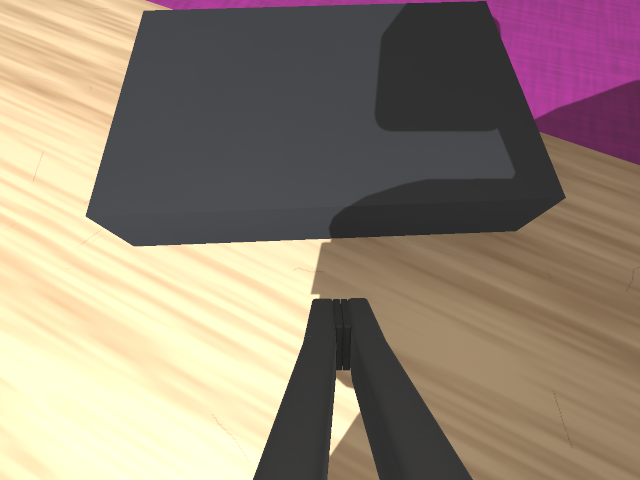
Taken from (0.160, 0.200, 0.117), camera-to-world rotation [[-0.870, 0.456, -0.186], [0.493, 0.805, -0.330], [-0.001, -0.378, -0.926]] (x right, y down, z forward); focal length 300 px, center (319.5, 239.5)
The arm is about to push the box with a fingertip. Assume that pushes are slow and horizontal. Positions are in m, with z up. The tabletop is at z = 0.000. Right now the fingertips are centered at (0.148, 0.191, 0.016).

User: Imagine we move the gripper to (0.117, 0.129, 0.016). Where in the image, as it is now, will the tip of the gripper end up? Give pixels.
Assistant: (325, 149)

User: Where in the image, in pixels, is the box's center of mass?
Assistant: (321, 115)

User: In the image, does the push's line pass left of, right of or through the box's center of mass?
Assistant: Through it

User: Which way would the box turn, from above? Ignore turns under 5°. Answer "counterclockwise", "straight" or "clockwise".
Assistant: straight
